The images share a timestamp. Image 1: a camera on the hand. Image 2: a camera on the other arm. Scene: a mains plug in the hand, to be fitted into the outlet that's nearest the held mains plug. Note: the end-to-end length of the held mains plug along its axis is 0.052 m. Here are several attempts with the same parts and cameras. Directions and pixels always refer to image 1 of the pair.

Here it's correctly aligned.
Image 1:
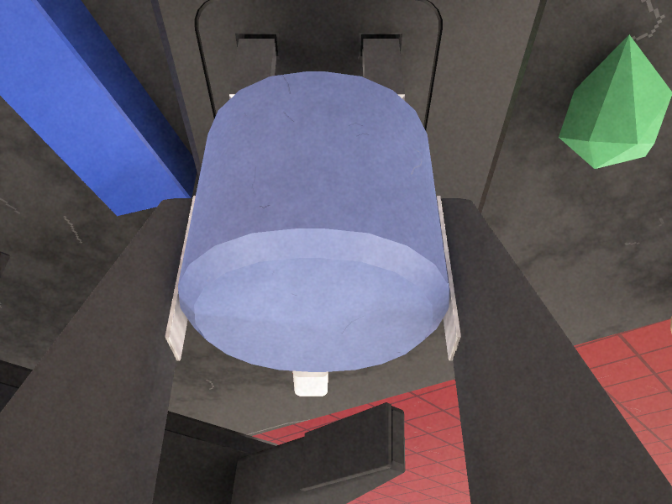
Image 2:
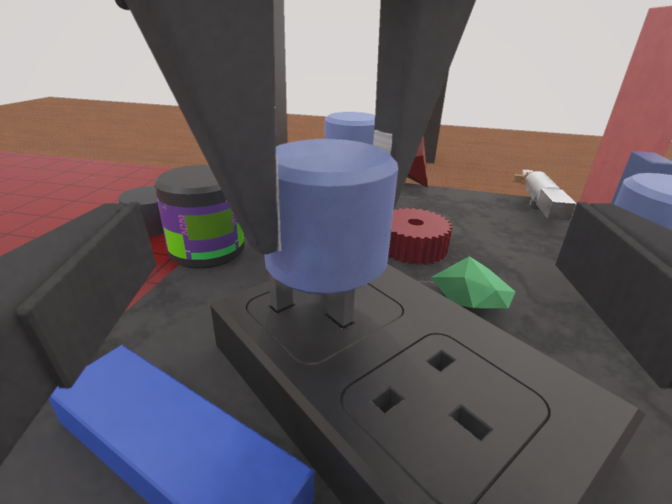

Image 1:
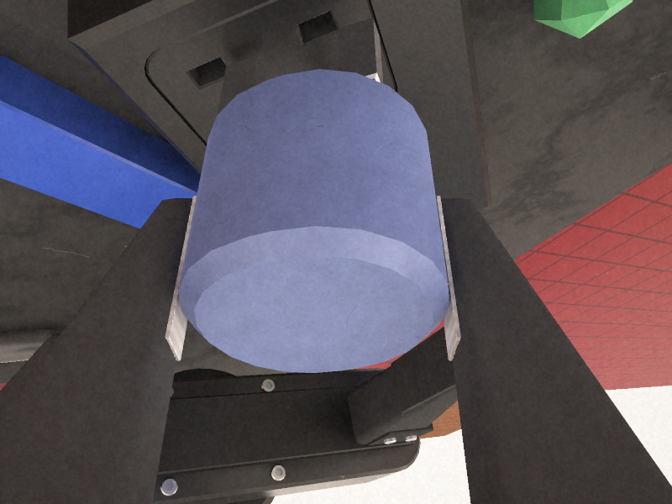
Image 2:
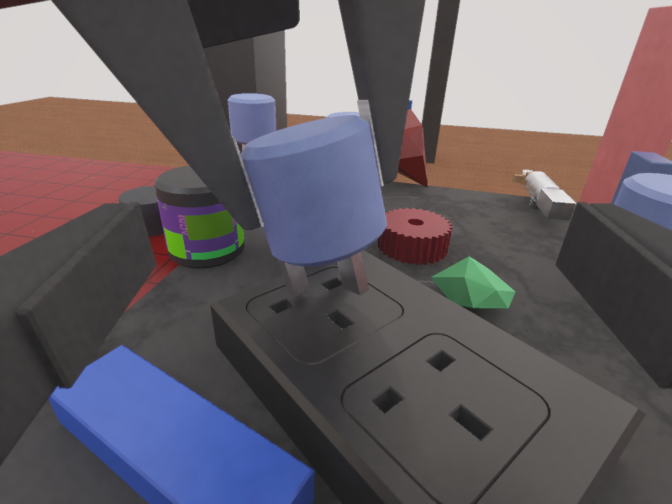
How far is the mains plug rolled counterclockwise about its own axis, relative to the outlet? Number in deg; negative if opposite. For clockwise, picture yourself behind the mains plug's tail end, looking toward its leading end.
1

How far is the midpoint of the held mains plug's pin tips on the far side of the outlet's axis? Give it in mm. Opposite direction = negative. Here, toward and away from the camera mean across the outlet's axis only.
-2.0

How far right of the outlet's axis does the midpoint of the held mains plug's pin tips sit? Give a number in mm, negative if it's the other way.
7.1
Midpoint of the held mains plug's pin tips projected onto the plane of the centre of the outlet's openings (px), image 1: (314, 68)

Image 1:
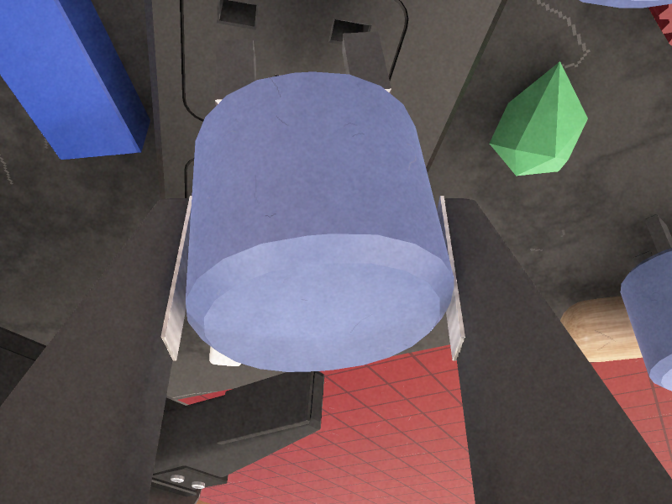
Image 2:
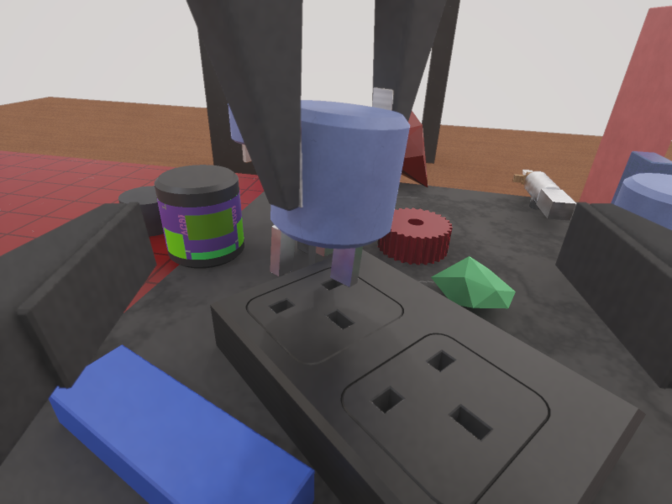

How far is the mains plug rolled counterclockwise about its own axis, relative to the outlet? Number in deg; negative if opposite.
11

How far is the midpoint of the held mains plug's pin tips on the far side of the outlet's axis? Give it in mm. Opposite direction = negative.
-3.2

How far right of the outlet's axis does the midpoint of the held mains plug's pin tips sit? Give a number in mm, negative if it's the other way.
2.9
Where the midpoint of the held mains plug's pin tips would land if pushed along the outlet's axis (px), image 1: (303, 53)

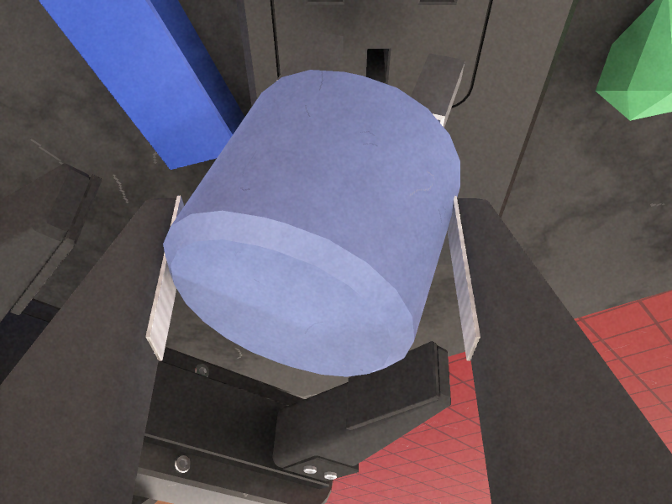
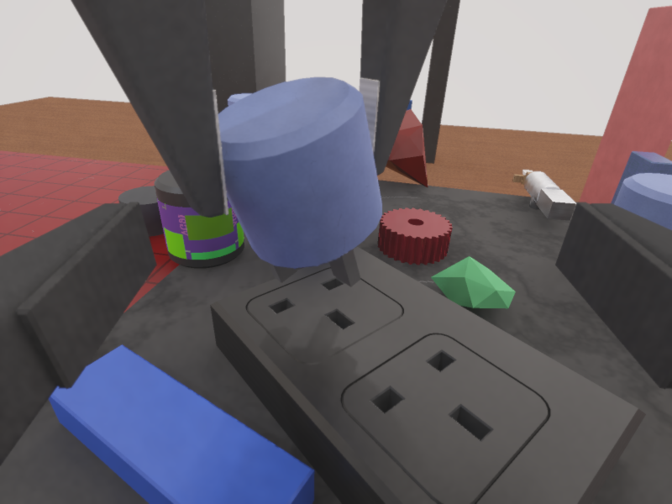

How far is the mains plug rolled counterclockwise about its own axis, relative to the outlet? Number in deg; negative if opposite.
0

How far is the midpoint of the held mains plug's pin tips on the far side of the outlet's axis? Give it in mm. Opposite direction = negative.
2.3

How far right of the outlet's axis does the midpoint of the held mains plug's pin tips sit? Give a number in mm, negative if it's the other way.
-0.2
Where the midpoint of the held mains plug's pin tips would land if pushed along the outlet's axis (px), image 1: (378, 46)

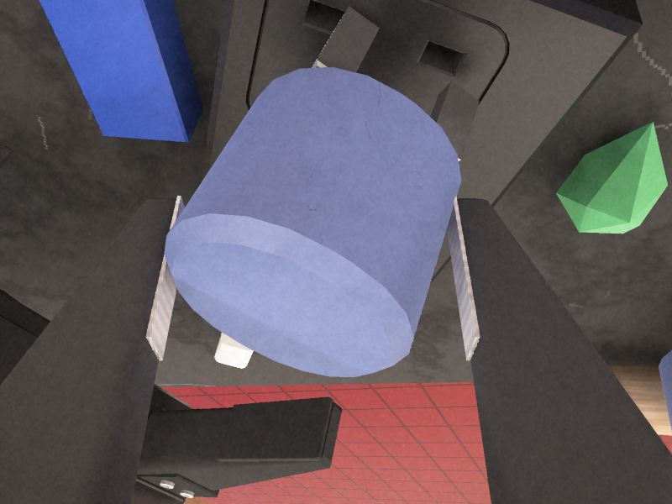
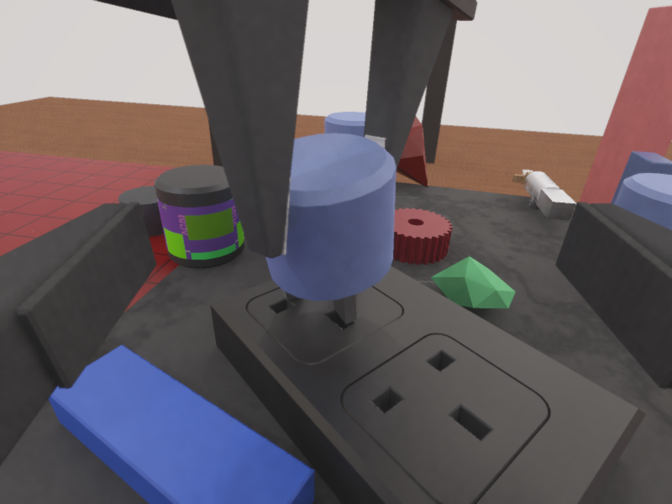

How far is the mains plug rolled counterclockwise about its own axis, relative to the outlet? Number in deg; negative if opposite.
-12

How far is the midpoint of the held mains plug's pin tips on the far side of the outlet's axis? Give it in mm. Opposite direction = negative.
1.1

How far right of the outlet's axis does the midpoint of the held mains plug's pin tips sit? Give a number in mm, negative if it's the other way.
3.5
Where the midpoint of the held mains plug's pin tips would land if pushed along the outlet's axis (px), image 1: (384, 88)

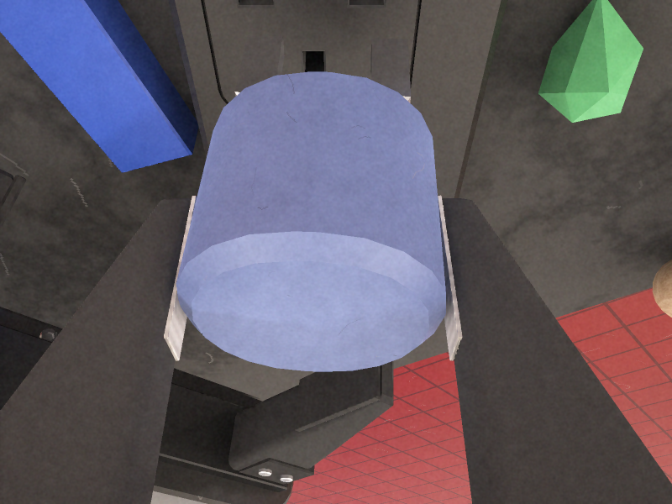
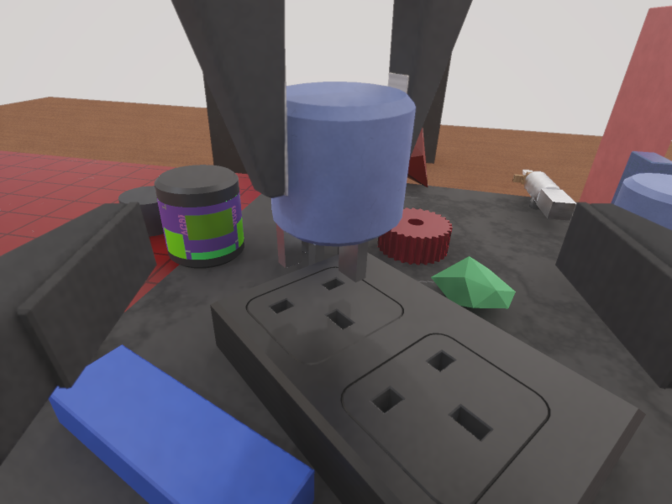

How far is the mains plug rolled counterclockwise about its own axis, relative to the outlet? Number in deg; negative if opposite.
0

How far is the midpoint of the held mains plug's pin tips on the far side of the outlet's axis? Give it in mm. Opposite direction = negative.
0.6

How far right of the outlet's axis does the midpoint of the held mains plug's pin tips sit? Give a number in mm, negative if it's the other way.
3.4
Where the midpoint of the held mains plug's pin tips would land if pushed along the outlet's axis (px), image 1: (328, 42)
